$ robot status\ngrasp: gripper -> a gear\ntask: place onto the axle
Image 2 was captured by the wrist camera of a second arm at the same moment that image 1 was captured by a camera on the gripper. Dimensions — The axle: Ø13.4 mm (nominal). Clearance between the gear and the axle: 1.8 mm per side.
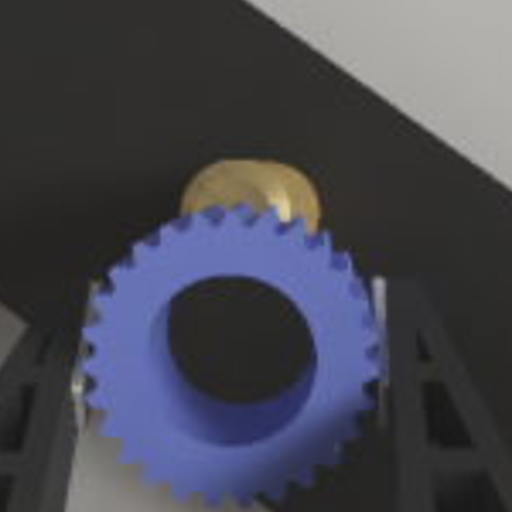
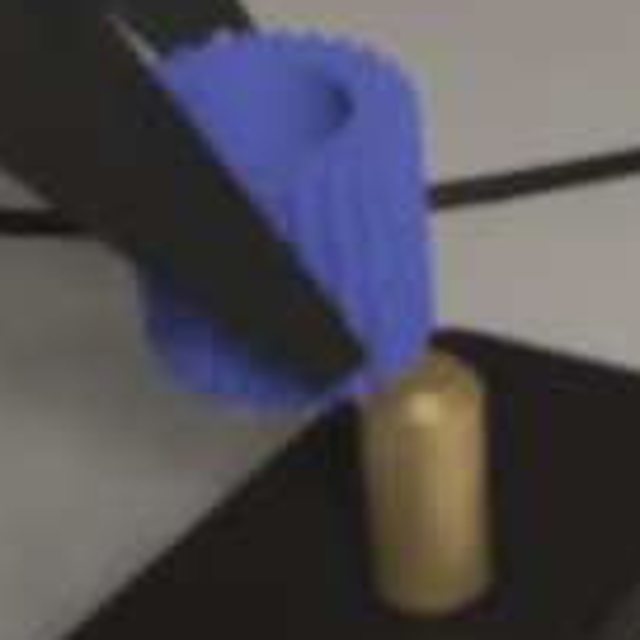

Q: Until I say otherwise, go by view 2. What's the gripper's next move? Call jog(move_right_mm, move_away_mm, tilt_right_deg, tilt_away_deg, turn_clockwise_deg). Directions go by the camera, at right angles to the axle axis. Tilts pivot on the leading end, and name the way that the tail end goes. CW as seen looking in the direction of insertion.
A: jog(12.7, 3.2, 2, 8, 0)
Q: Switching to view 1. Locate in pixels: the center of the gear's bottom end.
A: (241, 330)
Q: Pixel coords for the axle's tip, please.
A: (232, 215)
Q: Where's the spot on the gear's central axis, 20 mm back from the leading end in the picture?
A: (232, 355)
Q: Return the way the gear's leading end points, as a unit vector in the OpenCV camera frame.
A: [0.02, -0.02, 1.00]
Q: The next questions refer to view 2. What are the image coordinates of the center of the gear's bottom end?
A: (293, 323)
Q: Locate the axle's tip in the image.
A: (418, 372)
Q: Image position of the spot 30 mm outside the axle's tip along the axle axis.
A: (401, 90)
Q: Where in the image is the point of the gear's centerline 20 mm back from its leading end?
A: (266, 144)
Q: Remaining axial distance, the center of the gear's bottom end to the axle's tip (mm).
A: 8.2 mm
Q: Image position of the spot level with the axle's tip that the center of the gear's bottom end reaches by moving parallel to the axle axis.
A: (300, 395)
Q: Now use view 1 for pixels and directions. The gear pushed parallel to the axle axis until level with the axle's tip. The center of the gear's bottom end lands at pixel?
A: (254, 323)
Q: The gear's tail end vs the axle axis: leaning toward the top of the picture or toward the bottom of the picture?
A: down
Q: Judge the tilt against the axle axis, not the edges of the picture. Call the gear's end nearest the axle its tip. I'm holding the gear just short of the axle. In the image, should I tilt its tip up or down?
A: Down
